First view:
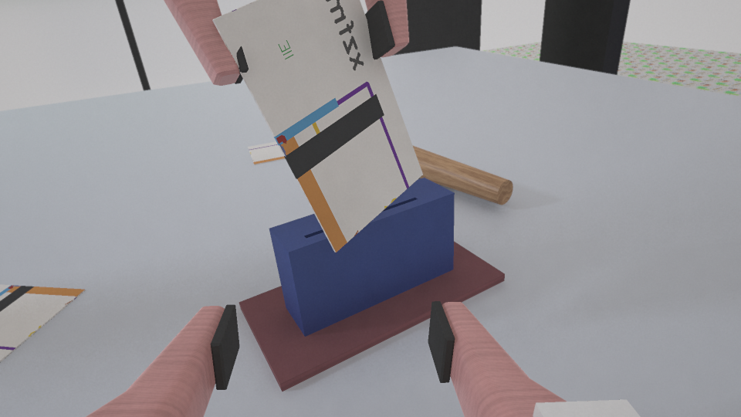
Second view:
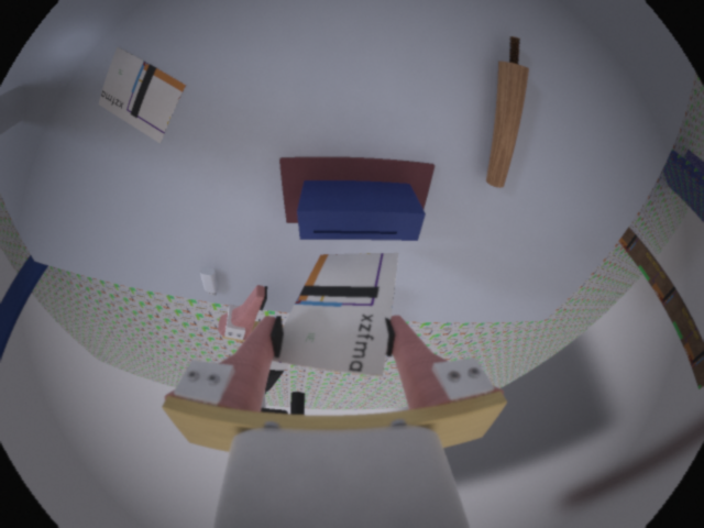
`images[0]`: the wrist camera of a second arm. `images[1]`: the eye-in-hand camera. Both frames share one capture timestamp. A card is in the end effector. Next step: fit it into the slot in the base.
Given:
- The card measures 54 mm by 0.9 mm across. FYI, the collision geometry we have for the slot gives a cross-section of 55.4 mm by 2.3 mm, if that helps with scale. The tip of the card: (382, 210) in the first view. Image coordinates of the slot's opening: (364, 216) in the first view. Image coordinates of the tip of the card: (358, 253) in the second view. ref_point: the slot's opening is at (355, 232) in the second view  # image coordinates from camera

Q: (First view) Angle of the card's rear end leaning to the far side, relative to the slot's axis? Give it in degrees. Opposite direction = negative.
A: -2

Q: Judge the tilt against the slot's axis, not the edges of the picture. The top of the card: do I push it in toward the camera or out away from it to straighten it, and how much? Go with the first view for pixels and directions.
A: Out away from the camera, 2 degrees

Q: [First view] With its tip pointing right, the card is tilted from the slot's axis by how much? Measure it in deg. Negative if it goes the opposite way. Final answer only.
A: 17

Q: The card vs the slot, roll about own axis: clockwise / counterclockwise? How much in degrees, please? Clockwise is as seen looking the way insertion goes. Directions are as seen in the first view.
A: counterclockwise, 14°

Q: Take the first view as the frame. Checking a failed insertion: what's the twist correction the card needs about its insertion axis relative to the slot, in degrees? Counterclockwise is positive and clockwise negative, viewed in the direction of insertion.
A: -14°

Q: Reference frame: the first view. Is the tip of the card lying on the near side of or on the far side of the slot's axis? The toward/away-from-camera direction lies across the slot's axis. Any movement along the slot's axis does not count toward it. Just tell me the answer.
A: near side

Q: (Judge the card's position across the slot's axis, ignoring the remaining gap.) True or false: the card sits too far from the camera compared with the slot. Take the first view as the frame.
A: False

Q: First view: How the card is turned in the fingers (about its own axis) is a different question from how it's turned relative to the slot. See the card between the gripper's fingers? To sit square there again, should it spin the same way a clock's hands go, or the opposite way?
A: It should spin the same way as a clock's hands, by 13°.
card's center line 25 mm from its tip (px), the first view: (358, 157)
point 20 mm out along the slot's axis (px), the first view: (360, 173)
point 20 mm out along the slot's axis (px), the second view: (358, 252)
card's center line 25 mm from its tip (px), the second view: (350, 278)
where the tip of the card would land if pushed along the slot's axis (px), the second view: (357, 246)
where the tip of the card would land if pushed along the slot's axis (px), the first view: (383, 226)
